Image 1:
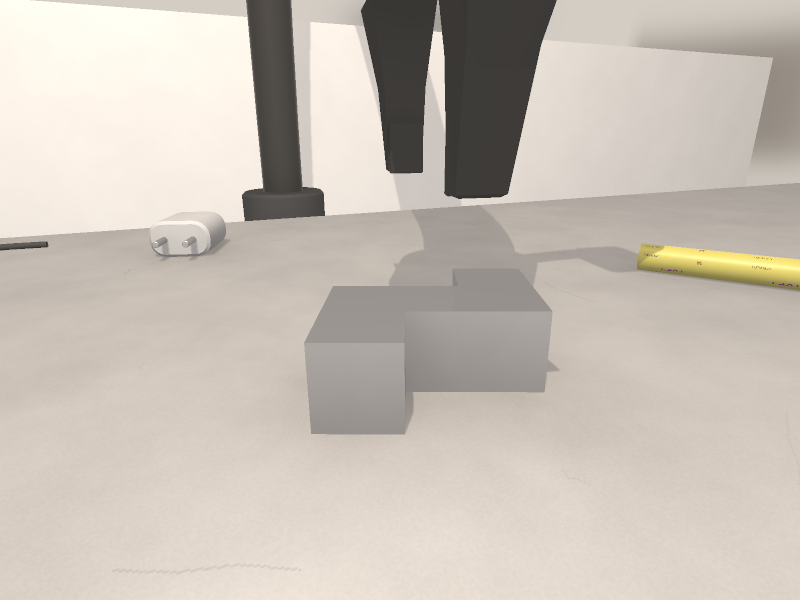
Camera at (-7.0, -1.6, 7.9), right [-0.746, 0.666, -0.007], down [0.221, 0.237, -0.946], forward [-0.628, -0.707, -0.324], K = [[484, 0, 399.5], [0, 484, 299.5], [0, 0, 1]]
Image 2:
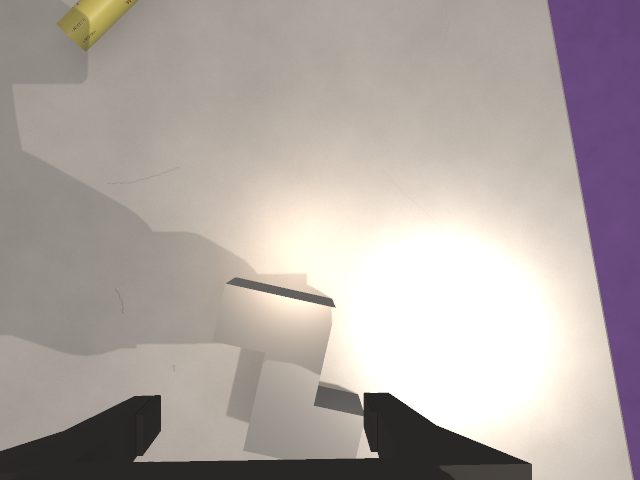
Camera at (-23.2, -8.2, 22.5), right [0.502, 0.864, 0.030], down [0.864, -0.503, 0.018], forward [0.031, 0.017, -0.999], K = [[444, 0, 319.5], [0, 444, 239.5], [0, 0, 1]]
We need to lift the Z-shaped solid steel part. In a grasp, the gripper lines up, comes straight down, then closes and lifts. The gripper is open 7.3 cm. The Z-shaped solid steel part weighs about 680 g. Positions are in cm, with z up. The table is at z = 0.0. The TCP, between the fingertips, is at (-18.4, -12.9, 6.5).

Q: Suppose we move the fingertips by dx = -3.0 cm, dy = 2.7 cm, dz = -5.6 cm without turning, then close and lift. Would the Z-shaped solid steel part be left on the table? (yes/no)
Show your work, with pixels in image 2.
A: Open fingertips: (217, 284) and (366, 284)
Their height above the table: 0.8 cm
Way in: clear.
The fingers overlap it by 2.0 cm from their tips.
They meet a corner or a slope.
That's too steep for friction to hold.
Answer: yes

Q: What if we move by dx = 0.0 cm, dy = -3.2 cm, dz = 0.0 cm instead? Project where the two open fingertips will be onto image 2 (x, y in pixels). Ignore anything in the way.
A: (84, 457) and (288, 454)

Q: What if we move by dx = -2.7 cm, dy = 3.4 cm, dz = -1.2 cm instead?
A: (211, 296) and (399, 295)

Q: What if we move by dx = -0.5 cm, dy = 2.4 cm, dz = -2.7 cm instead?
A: (224, 347) and (396, 345)
